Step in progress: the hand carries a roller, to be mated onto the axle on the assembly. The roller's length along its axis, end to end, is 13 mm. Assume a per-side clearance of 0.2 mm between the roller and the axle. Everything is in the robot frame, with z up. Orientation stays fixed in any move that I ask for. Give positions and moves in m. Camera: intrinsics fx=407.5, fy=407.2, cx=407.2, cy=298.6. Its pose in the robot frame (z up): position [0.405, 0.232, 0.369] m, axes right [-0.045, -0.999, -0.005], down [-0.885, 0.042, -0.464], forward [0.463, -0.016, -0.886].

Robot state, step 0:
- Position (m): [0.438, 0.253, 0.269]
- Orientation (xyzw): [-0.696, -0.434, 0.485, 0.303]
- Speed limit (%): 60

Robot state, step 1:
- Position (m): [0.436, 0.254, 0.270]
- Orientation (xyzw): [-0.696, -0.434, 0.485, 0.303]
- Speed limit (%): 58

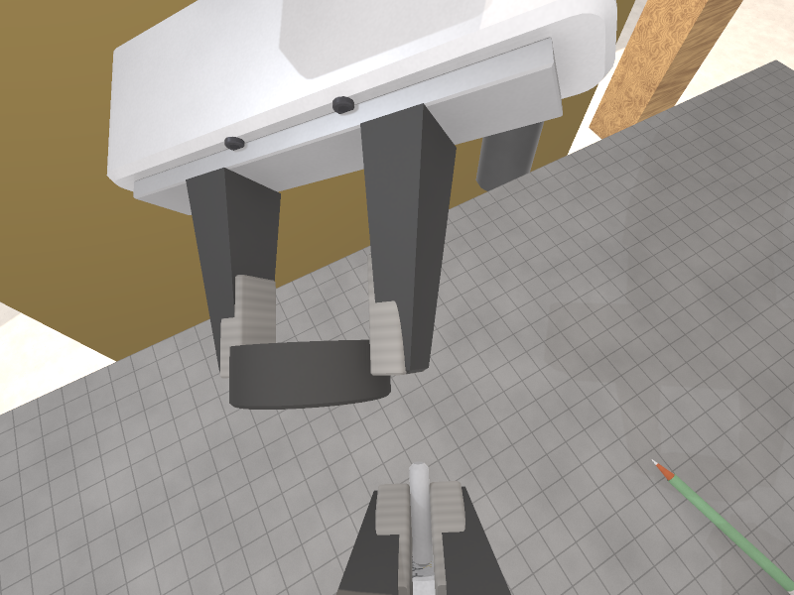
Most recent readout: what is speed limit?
58%

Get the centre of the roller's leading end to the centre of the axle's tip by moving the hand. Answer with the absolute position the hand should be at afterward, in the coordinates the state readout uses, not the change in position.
[0.421, 0.229, 0.259]
